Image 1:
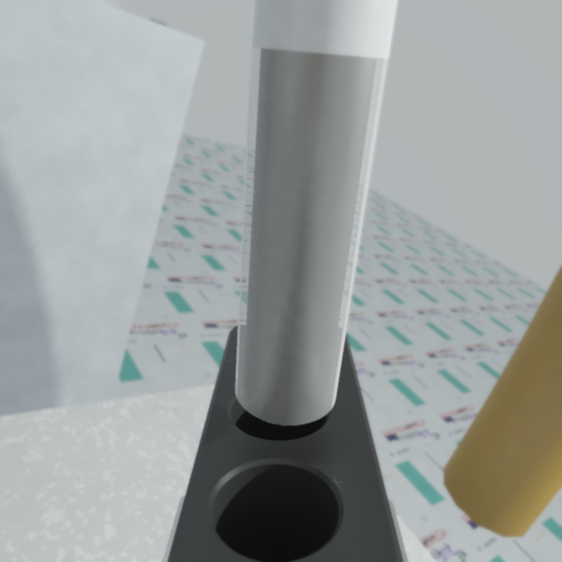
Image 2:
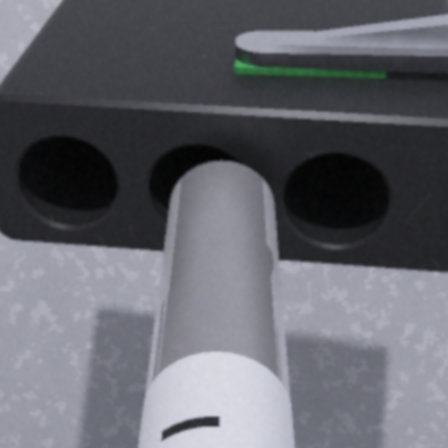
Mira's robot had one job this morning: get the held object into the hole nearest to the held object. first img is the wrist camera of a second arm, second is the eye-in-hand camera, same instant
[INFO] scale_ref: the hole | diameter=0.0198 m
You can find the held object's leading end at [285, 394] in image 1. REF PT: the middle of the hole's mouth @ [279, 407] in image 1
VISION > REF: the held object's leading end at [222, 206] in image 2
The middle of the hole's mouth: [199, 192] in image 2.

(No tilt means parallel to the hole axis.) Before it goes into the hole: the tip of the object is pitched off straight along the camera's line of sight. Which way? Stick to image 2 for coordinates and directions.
Away from the lens
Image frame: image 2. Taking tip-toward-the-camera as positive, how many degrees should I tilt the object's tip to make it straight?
5 degrees
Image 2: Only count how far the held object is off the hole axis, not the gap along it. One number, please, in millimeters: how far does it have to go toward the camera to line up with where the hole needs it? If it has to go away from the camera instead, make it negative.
-2 mm
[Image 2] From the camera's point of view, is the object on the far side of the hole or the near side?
The near side
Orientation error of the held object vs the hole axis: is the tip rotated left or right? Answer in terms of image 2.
left
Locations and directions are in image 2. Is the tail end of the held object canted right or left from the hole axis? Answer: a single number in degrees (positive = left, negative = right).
-5
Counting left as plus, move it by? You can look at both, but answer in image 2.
5 mm
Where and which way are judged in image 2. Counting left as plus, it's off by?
-5 mm
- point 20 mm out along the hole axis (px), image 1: [279, 318]
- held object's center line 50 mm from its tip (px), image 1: [311, 123]
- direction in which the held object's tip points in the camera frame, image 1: [-0.08, 0.90, 0.42]
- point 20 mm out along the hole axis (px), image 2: [184, 250]
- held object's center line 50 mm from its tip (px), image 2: [218, 370]
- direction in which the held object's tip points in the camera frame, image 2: [0.04, -0.38, 0.92]
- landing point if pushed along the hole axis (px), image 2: [225, 188]
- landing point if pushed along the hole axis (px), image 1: [284, 422]
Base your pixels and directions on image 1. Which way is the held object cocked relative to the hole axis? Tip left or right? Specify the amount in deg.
left, 4 deg
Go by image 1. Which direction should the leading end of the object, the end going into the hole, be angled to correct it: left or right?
right
